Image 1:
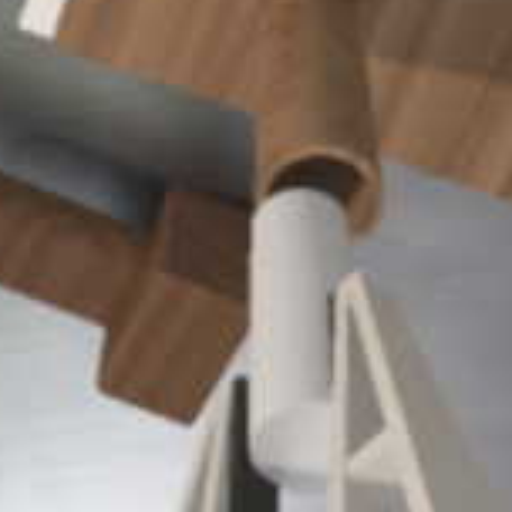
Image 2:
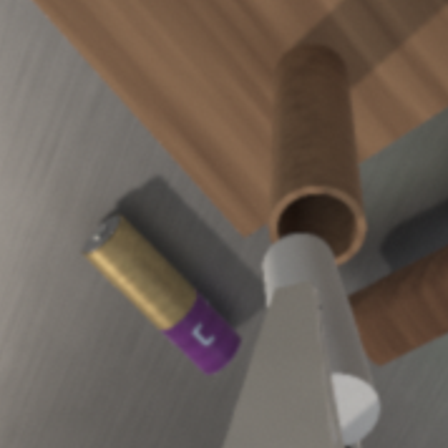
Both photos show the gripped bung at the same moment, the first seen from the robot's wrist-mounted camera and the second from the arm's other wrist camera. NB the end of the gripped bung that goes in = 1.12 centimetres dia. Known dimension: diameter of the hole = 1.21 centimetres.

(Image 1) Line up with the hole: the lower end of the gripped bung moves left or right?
right
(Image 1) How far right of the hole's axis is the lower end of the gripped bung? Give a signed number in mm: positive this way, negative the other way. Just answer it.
-2.3
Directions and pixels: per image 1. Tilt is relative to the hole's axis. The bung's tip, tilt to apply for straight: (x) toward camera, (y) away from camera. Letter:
y
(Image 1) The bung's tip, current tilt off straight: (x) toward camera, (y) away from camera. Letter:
x
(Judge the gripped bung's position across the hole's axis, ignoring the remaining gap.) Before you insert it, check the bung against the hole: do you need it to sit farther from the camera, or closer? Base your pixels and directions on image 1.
Farther
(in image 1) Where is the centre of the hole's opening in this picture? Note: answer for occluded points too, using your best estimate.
(319, 201)
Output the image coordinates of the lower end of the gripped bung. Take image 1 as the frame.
(299, 226)
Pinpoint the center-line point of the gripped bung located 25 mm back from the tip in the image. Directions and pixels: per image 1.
(312, 405)
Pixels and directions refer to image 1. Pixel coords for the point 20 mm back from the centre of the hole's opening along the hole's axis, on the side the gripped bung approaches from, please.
(325, 311)
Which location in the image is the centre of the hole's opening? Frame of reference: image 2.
(317, 228)
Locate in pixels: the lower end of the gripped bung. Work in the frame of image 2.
(298, 263)
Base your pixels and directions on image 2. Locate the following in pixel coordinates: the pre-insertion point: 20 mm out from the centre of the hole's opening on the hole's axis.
(320, 309)
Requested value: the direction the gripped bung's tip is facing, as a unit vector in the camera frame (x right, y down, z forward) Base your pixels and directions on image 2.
[-0.12, -0.42, 0.90]
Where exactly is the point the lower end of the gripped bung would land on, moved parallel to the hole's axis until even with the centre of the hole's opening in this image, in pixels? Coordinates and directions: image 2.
(298, 234)
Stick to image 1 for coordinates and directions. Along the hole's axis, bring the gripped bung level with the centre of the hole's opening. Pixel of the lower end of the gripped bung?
(298, 187)
